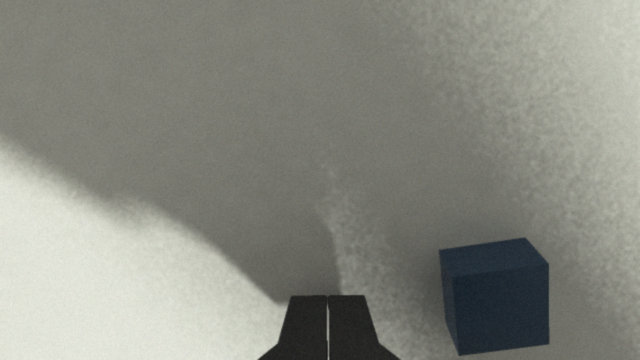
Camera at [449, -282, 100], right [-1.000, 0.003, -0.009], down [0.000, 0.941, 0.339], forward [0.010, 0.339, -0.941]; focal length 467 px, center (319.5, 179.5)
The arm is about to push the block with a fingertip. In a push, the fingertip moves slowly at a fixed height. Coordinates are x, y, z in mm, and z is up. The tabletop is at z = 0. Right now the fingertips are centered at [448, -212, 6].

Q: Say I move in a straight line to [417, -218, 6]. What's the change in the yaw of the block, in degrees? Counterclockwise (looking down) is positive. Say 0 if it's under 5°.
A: 0
